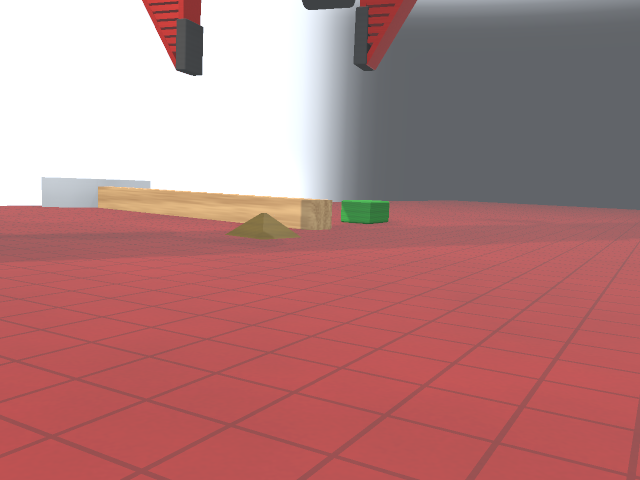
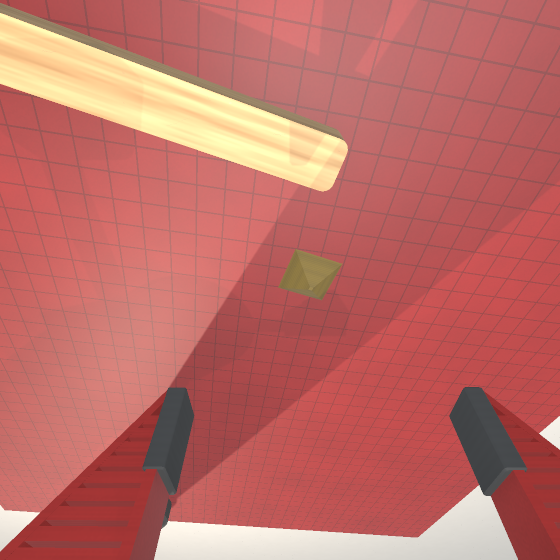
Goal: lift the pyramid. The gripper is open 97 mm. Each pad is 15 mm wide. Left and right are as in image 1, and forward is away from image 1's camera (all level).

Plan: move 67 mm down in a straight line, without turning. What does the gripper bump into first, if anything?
Nothing
